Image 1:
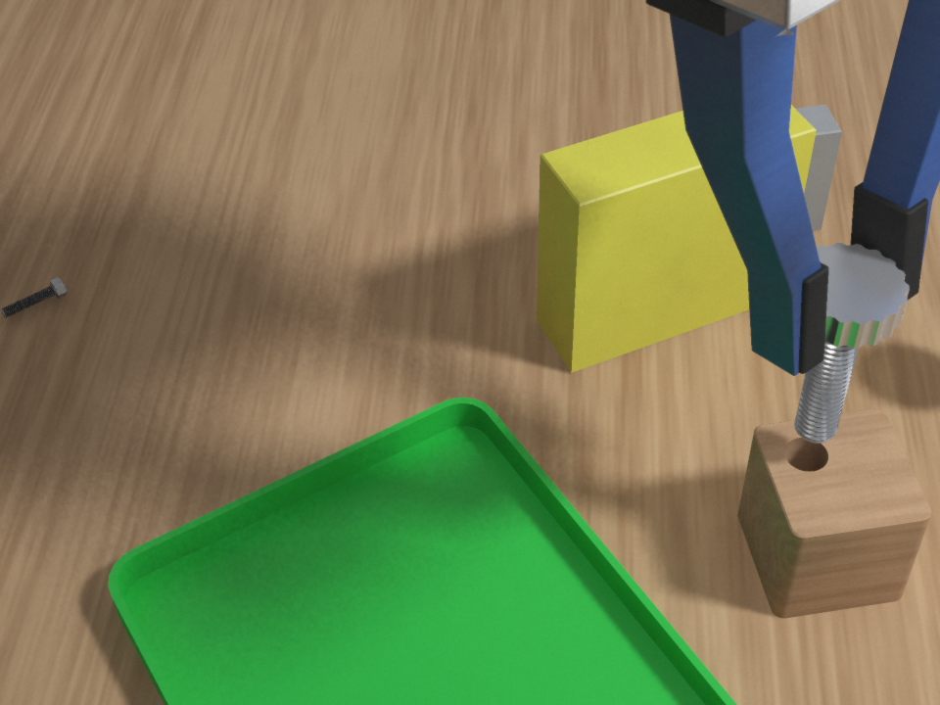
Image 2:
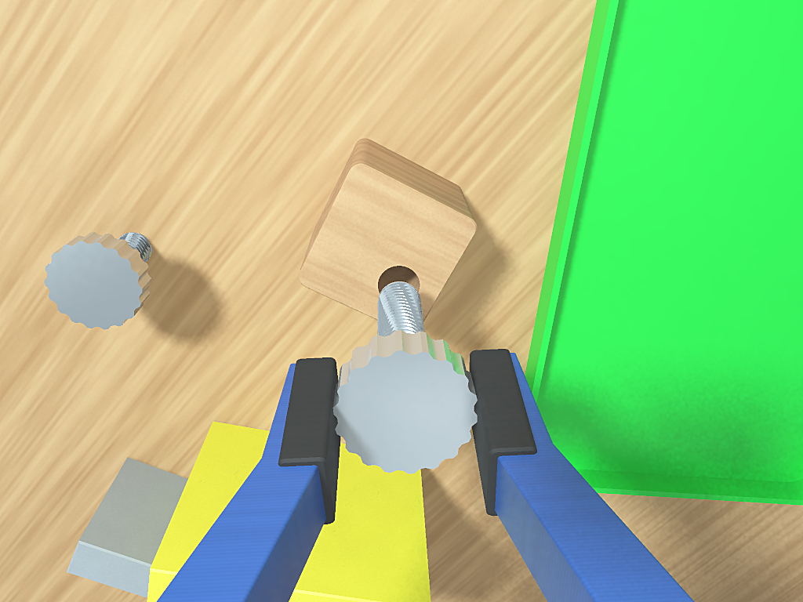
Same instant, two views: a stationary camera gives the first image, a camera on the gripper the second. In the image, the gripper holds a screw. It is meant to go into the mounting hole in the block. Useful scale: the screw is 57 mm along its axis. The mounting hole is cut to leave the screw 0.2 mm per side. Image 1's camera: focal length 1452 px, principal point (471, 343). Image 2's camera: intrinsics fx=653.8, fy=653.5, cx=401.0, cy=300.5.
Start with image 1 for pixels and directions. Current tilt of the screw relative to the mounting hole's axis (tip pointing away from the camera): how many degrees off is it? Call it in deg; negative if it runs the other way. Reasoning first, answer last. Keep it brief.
If it were straight, the screw would be seen about 41° from end-on
It's seen about 41° from end-on
Its rear end leans 41 - 41 = 0°
Answer: 0
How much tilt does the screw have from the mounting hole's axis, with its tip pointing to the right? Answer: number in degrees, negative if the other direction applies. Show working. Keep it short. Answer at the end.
Tip at (815, 427)
50 mm back along its center line: (845, 302)
If it were straight, that would be at (845, 301)
The difference has a component of 0.1 px to the right
At about 4.06 px/mm, that's 0.1 / 4.06 = 0.0 mm
Its rear end leans asin(0.0 / 50) = 0° that way
Answer: 0
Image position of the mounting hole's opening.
(806, 454)
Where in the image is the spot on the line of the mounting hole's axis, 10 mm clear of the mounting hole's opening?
(811, 432)
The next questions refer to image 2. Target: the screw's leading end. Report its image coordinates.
(399, 300)
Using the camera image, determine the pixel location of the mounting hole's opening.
(398, 285)
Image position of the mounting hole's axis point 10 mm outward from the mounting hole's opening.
(399, 298)
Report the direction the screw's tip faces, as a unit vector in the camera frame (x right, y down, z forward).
[-0.03, -0.40, 0.92]
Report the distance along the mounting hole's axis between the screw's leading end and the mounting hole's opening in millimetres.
12.5 mm
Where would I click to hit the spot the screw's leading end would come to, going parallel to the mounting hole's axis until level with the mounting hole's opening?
(398, 283)
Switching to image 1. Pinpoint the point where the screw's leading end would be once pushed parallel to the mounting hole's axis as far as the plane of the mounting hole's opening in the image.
(808, 455)
